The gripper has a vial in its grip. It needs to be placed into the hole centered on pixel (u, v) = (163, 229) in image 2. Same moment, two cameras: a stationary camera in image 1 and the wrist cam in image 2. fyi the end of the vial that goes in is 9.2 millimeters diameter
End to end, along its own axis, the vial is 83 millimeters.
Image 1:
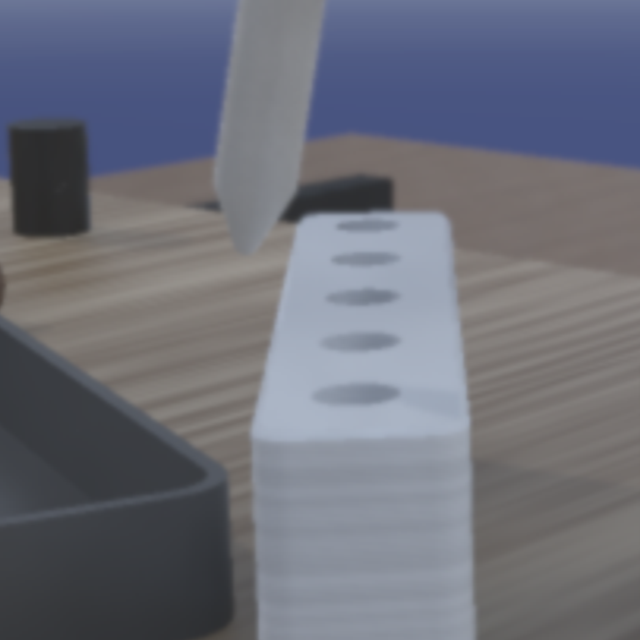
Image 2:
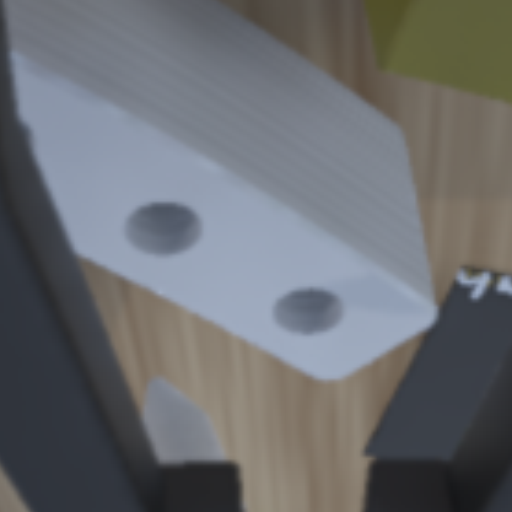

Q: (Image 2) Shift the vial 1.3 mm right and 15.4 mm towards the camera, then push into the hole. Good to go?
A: No. Swing the vial's back end 16 deg left, pivoting on its leading end. Then make that move, and push it straight in.
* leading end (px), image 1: [244, 250]
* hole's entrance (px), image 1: [360, 341]
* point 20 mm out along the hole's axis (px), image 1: [355, 179]
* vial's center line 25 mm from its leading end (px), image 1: [274, 49]
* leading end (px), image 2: [156, 382]
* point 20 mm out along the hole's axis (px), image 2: [166, 346]
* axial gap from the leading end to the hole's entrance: 13.4 mm
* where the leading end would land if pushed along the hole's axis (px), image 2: [154, 307]
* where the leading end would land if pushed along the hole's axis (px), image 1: [249, 362]
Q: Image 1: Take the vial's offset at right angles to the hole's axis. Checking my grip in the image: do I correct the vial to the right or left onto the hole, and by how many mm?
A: Right, 13.0 mm
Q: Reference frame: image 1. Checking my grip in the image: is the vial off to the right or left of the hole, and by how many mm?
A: Left, 13.0 mm
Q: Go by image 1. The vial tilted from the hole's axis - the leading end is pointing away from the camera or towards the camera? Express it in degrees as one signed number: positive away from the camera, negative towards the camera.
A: 13
